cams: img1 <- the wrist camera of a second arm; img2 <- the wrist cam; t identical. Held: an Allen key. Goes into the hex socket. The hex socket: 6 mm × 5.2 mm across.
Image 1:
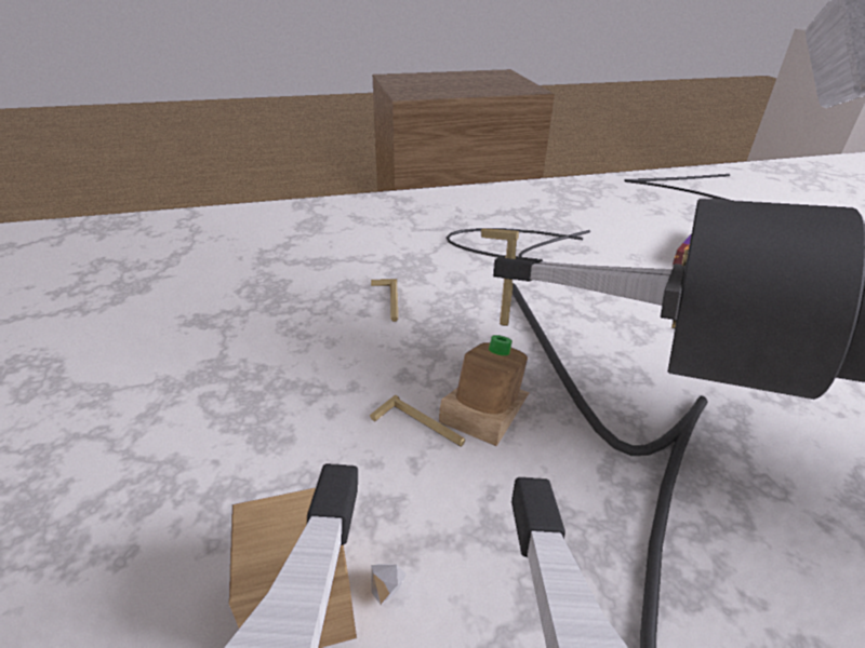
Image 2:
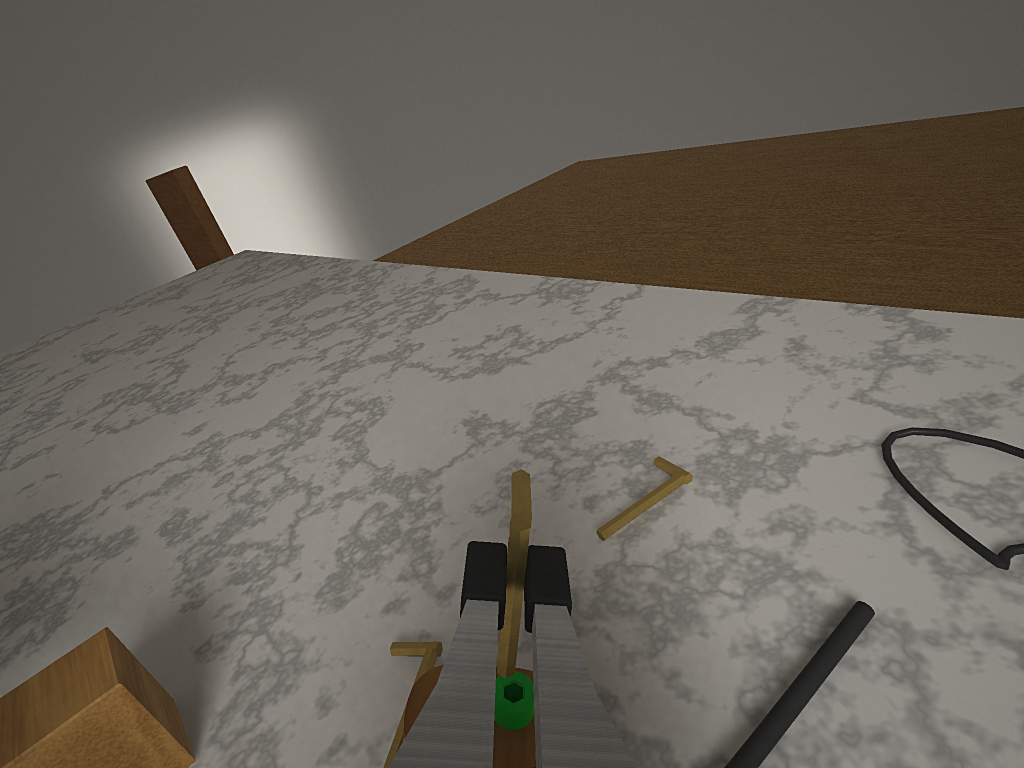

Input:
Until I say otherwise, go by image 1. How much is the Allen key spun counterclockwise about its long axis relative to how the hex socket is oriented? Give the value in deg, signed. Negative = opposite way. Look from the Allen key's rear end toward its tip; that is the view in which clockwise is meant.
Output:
2

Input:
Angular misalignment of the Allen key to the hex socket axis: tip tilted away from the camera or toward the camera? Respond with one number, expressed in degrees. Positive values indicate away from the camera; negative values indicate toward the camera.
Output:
-4

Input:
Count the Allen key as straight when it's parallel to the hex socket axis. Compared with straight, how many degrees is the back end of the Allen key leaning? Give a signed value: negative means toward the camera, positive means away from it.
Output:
+4°

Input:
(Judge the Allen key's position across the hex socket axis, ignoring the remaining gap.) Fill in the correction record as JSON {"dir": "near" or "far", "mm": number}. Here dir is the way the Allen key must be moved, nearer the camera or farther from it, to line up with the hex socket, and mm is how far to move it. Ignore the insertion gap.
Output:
{"dir": "far", "mm": 2.4}

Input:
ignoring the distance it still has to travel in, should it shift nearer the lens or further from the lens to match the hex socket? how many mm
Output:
further from the lens, 2.4 mm

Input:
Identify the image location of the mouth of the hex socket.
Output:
[501, 338]

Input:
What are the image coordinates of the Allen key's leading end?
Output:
[503, 325]

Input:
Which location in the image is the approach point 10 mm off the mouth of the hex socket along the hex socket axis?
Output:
[505, 322]

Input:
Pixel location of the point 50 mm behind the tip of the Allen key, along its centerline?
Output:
[512, 232]

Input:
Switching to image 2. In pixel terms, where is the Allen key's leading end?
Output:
[505, 670]

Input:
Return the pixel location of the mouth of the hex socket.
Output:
[513, 691]

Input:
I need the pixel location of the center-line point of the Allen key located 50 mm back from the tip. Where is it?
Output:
[521, 509]

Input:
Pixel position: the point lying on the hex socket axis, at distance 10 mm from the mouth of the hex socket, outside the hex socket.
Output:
[515, 668]

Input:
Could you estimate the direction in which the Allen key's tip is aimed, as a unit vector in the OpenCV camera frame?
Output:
[-0.08, 0.93, 0.36]

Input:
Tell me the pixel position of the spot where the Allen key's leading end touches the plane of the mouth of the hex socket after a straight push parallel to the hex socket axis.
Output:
[504, 691]

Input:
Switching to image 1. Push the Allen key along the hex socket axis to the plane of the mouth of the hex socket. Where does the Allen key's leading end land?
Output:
[500, 340]

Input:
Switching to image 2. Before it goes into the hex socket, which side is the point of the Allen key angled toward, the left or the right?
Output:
It's angled toward the left.

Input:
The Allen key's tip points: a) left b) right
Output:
a
